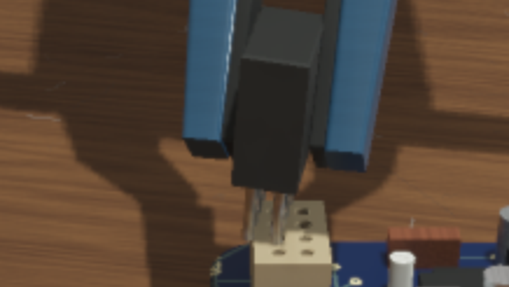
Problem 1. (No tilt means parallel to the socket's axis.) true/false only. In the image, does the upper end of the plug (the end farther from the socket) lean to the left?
false
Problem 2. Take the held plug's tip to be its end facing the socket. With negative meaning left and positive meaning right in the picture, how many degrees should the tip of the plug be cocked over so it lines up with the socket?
3°
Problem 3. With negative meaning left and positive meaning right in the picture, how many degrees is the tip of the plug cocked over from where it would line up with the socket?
-3°
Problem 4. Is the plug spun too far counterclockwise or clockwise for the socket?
Clockwise
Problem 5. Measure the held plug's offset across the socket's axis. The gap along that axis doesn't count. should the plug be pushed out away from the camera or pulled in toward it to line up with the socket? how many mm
pulled in toward the camera, 2.0 mm
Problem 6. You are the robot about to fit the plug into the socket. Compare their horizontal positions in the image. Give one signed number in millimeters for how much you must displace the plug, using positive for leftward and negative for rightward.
-2.9 mm
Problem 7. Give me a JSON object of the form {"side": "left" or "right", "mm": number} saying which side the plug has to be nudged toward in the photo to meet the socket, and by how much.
{"side": "right", "mm": 2.9}
